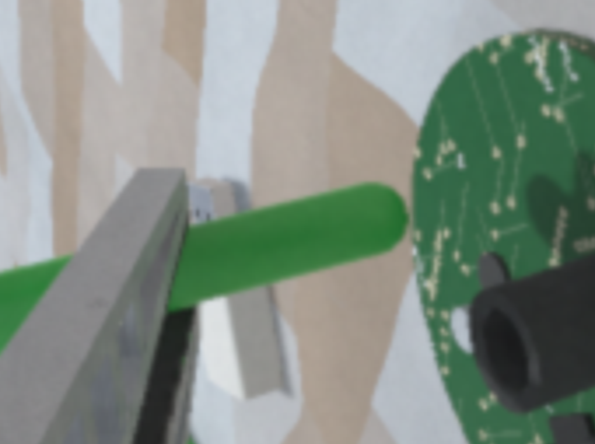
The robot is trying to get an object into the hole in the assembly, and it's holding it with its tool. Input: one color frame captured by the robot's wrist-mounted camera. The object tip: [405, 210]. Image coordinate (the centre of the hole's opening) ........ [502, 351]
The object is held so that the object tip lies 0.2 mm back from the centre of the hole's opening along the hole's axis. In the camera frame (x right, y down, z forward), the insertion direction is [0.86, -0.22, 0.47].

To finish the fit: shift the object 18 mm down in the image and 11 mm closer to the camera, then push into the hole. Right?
Not yet. Swing the object's back end 6° closer to the camera, pivoting on its tip. Then make that move, and guide it straight in.
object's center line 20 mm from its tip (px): [234, 253]
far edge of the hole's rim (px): [483, 355]
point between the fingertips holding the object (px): [171, 250]
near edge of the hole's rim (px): [522, 347]
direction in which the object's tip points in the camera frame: [0.91, -0.21, 0.37]
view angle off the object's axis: 71°
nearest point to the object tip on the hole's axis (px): [500, 352]
